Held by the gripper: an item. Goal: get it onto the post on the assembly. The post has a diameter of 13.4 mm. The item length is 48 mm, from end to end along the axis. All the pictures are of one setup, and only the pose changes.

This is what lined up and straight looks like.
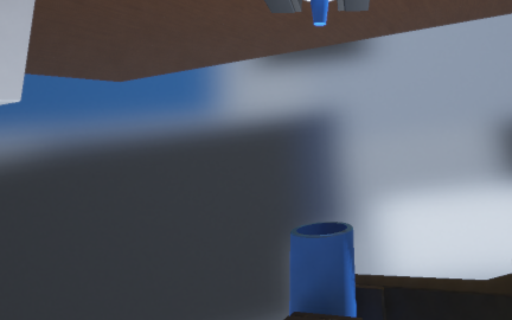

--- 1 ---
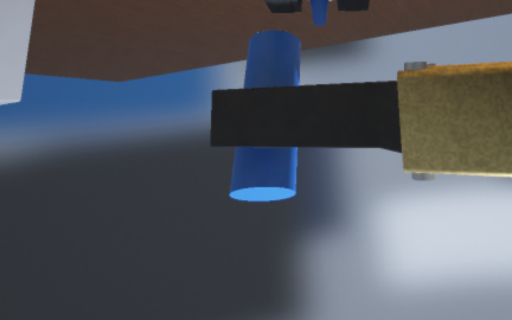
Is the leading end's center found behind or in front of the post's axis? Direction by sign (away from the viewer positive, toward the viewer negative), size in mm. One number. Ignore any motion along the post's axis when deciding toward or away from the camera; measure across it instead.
12
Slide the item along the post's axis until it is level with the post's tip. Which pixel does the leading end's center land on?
(275, 32)

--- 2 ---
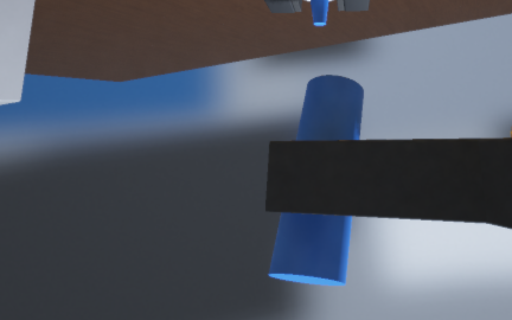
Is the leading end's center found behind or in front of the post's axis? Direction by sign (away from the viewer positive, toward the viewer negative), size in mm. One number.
-3
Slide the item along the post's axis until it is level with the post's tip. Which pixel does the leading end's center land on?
(334, 21)
